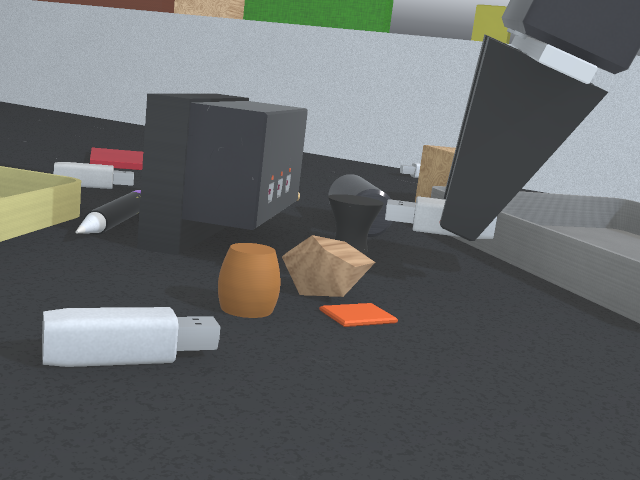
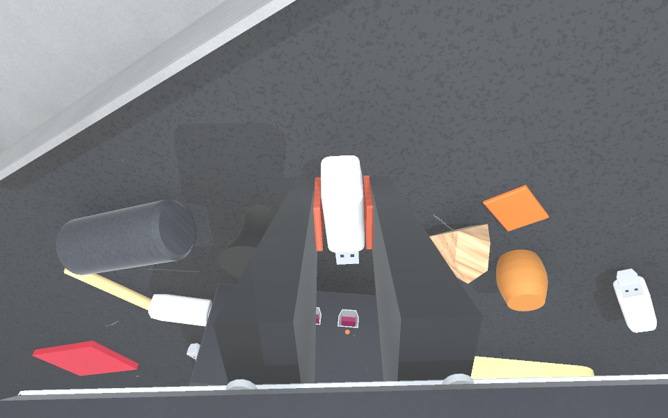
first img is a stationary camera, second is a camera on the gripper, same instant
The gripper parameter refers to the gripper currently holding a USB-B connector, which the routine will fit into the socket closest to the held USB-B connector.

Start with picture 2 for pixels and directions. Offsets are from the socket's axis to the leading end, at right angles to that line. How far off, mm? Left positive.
1 mm

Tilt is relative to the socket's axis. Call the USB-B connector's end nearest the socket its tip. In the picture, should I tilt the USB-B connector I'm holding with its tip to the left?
Yes

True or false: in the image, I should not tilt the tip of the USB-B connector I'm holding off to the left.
False

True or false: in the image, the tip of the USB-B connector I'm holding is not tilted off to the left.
True

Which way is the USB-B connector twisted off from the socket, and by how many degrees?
Counterclockwise, 6.3°

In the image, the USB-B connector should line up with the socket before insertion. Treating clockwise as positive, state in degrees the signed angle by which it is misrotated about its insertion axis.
-6.3°
